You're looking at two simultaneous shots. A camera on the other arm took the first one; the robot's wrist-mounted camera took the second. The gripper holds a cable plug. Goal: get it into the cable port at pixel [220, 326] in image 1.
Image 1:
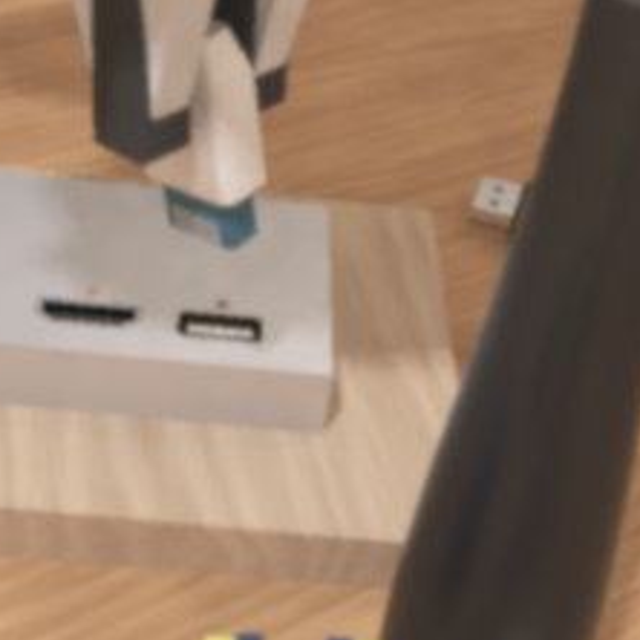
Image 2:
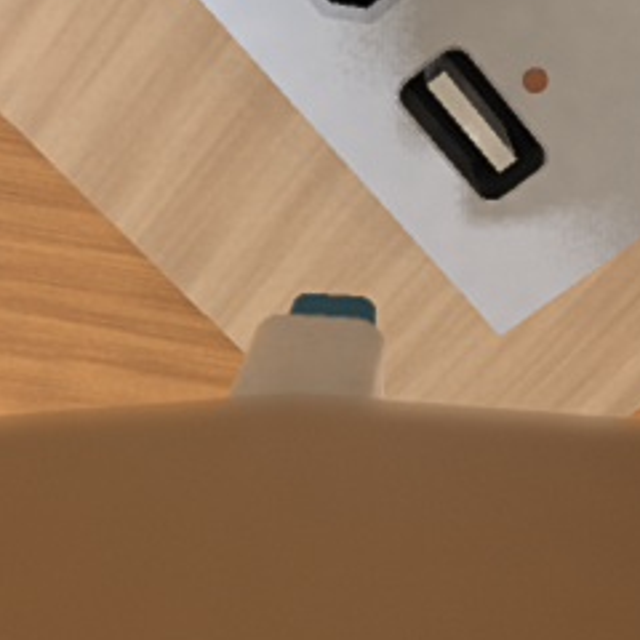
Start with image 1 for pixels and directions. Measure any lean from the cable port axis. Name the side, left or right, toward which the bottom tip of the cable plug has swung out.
right

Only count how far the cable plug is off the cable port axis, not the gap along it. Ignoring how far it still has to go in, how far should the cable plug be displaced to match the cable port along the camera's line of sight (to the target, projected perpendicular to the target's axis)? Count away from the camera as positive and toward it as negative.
+14 mm

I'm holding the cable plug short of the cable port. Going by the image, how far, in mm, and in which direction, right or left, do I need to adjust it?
2 mm, right

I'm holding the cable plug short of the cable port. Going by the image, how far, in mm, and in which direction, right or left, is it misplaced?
2 mm, left

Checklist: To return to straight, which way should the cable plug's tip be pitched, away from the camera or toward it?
The tip should be pitched 3° toward the camera.

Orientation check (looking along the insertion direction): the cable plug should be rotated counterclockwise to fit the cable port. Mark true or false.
True

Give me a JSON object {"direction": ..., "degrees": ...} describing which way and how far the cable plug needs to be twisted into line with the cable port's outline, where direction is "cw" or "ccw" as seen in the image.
{"direction": "ccw", "degrees": 40}
